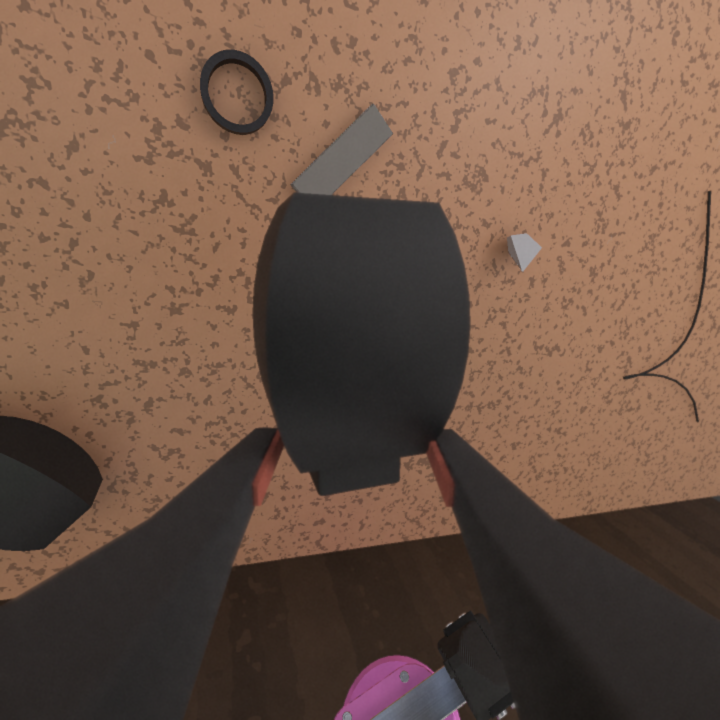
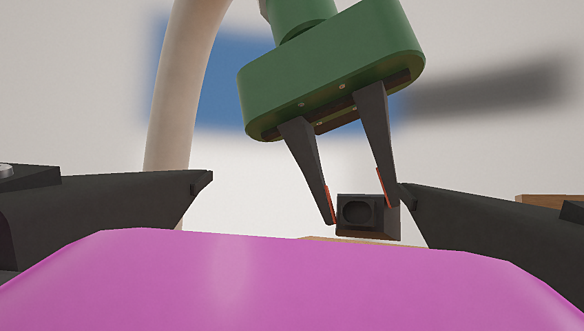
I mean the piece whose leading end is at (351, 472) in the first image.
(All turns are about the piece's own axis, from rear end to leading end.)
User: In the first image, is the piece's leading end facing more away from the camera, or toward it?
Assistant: away
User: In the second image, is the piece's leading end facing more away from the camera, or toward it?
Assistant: toward
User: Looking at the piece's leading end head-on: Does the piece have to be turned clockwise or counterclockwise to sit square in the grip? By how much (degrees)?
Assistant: counterclockwise, 18°
